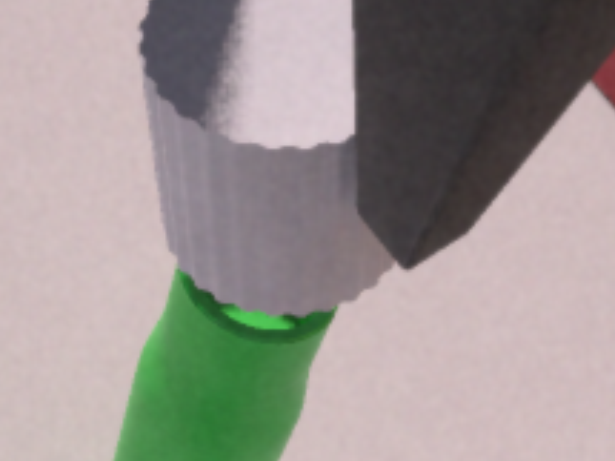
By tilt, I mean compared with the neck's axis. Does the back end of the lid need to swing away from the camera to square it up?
Yes

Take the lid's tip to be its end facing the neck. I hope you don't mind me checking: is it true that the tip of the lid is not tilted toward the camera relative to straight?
Yes

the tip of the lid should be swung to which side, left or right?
left

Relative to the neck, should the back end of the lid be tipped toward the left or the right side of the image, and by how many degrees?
Toward the right side, 14 degrees

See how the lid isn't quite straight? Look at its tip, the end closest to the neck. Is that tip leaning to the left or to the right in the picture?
Right

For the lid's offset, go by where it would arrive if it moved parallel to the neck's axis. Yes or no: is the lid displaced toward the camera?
Yes

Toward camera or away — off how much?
5 mm toward the camera.

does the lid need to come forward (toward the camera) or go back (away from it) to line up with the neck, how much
back, 5 mm
